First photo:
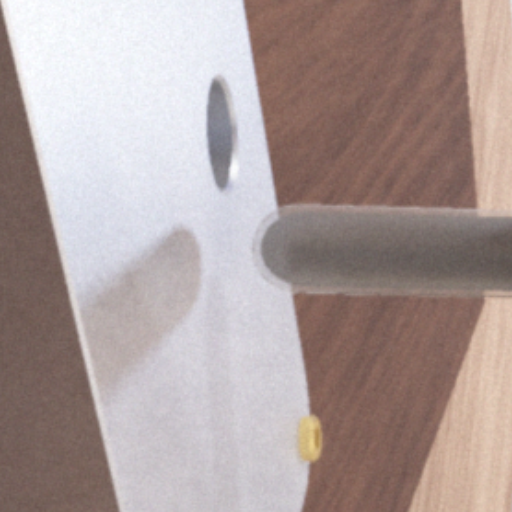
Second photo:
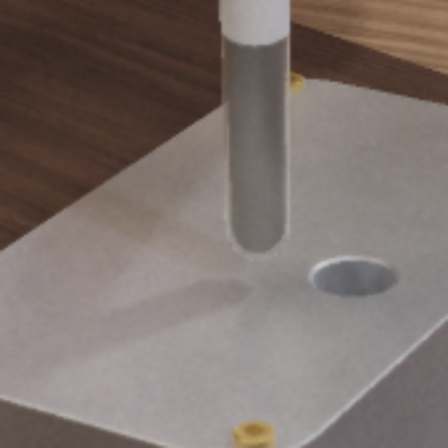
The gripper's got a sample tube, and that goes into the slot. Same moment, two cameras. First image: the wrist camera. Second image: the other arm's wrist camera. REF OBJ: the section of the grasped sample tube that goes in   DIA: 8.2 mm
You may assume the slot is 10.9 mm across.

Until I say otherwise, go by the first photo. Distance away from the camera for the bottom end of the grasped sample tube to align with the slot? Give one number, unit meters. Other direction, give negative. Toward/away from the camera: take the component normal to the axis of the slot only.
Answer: 0.0061
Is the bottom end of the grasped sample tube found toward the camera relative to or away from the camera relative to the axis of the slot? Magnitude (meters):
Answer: toward, 0.0061 m
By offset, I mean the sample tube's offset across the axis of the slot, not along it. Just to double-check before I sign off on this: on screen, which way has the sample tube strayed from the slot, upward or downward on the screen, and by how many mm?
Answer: Downward, 10.7 mm
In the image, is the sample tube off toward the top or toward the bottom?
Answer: Bottom
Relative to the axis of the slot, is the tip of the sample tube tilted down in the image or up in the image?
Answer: up
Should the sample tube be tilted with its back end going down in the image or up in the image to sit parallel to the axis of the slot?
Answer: up
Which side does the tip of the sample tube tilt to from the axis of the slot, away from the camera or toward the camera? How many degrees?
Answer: toward, 8.3°
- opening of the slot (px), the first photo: (222, 134)
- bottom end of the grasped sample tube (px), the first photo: (252, 247)
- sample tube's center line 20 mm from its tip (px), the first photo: (470, 253)
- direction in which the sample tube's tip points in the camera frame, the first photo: [-1.00, -0.03, -0.07]
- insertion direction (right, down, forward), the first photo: [-1.00, 0.05, 0.08]
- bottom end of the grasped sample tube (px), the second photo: (258, 253)
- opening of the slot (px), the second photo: (354, 275)
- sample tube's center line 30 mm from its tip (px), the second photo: (255, 48)
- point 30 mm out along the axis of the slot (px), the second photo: (353, 55)
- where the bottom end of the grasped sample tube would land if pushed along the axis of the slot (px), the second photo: (259, 280)
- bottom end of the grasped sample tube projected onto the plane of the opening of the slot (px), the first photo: (212, 249)
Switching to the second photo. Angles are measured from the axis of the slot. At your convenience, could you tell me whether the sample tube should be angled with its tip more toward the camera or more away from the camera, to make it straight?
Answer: Toward
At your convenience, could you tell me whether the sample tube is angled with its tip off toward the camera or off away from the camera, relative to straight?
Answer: Away
